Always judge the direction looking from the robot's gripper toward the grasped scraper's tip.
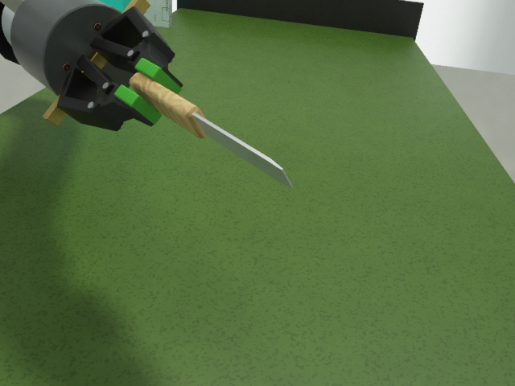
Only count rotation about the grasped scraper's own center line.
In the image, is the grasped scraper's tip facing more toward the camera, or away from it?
Toward

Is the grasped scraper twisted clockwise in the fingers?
No

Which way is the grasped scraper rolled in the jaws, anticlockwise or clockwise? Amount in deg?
Anticlockwise, 10°
